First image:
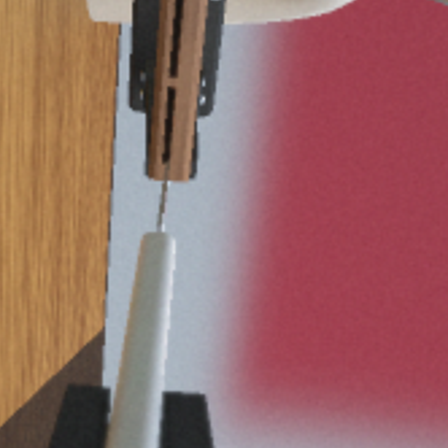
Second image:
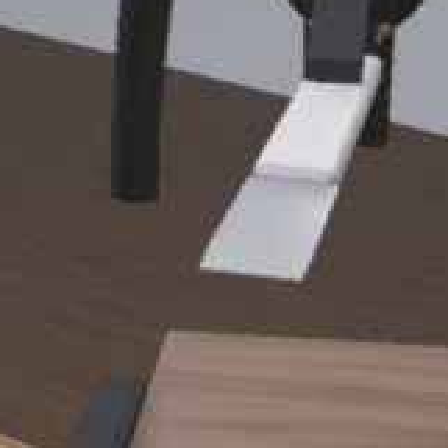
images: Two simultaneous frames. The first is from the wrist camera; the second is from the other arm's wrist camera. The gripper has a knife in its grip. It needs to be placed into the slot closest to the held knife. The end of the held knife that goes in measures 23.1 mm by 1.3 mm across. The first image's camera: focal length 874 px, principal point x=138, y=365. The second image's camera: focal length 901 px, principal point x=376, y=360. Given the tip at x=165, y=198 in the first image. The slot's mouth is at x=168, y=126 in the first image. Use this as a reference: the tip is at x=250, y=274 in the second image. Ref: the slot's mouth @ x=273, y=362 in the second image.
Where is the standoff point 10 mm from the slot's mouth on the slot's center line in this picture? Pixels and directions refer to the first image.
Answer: x=167, y=141
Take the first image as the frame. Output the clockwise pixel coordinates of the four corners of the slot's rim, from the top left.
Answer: x=167, y=87, x=175, y=87, x=169, y=164, x=161, y=163
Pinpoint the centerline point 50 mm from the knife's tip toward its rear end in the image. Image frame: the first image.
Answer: x=154, y=282
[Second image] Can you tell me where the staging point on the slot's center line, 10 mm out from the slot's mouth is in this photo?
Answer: x=279, y=330
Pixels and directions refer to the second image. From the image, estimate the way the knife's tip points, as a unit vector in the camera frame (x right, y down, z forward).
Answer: [-0.14, 0.60, -0.79]
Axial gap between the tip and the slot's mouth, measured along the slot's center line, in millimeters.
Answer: 28.4 mm
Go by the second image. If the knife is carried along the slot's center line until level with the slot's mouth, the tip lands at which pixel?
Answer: x=230, y=358
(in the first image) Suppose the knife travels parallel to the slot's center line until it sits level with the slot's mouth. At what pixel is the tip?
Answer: x=167, y=152
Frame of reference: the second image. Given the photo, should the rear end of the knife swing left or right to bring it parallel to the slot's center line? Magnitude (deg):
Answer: Left, 6.9 degrees
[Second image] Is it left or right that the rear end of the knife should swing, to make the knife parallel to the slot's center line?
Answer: Left
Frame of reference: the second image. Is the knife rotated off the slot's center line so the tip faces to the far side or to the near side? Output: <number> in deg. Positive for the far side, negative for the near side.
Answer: -0.7
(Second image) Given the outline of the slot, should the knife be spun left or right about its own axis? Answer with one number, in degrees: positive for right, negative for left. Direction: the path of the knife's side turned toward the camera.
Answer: 0.0
